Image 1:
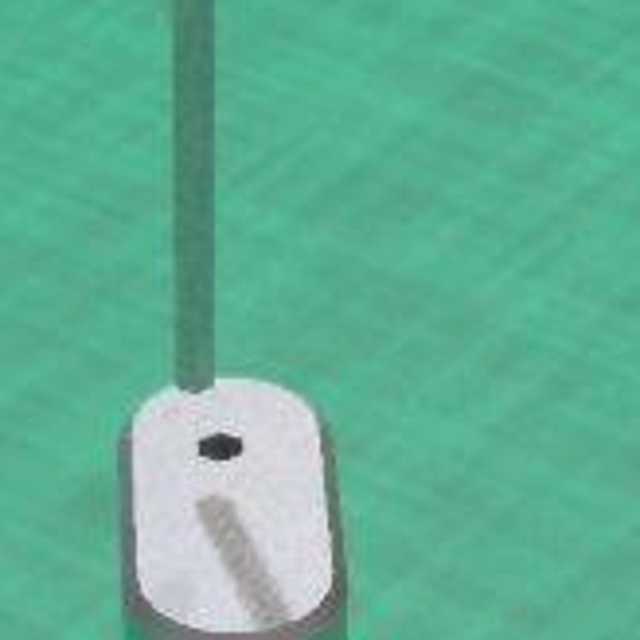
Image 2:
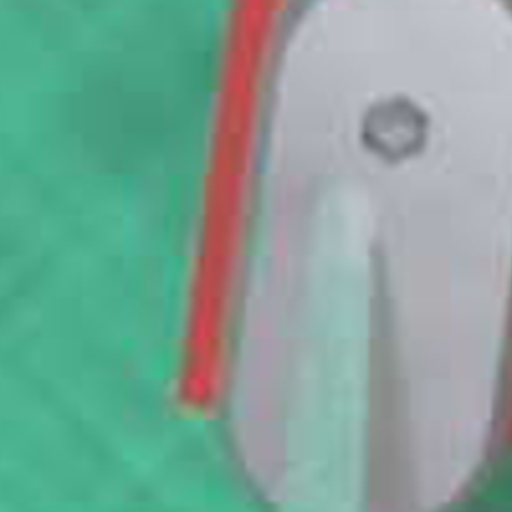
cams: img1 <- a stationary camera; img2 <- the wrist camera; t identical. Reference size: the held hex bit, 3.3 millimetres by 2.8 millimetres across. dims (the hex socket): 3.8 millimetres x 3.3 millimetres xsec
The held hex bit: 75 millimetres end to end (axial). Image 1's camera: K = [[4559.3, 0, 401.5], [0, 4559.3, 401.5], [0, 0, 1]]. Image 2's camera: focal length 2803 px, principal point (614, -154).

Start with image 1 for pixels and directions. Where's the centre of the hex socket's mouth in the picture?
(220, 447)

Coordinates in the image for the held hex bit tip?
(194, 384)

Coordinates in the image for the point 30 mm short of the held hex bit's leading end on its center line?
(192, 34)

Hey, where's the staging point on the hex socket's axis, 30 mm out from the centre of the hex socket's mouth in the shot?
(215, 111)

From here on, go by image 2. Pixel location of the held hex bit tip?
(347, 210)

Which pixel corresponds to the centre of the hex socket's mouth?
(394, 130)

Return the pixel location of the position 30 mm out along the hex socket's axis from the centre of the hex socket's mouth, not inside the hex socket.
(385, 277)

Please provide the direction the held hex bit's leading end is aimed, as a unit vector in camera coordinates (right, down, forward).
[-0.08, -0.10, 0.99]

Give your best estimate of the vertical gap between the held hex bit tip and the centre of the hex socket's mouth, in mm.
7.9 mm

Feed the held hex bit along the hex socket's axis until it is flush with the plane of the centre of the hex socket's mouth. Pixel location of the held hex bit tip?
(351, 175)

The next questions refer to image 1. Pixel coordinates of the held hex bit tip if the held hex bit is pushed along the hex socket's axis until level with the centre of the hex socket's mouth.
(195, 469)

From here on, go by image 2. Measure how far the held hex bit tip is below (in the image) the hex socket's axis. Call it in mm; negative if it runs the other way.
+2.5

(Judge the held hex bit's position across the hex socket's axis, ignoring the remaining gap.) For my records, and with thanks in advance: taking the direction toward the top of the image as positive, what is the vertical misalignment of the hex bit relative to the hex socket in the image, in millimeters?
-2.5 mm

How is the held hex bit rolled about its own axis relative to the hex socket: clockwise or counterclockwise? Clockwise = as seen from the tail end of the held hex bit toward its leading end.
counterclockwise

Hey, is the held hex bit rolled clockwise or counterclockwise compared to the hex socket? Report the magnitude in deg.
counterclockwise, 9°

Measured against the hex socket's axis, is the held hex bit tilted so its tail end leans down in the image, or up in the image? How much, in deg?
up, 1°

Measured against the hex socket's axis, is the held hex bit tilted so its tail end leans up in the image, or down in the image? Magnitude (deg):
up, 1°

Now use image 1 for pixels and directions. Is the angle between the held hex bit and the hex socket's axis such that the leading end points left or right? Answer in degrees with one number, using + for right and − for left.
-1
